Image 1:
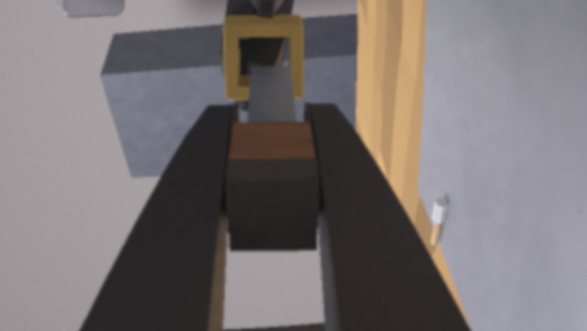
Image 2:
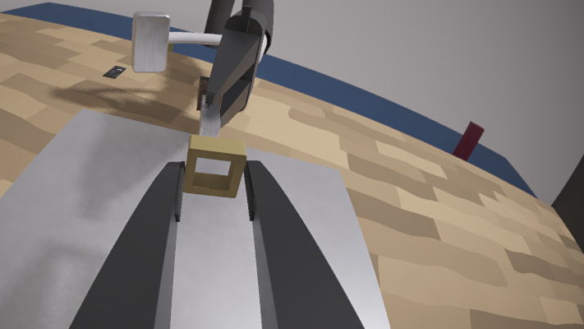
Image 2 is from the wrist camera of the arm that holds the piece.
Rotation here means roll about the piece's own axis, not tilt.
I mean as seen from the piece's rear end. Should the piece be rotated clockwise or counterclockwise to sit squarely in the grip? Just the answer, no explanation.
counterclockwise
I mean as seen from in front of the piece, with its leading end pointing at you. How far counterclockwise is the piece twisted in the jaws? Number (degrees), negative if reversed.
10
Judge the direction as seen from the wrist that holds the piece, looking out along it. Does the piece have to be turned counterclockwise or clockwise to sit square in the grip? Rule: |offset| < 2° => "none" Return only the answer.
counterclockwise
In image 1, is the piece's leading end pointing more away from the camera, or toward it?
toward
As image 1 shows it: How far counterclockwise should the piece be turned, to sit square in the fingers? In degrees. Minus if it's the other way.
-10
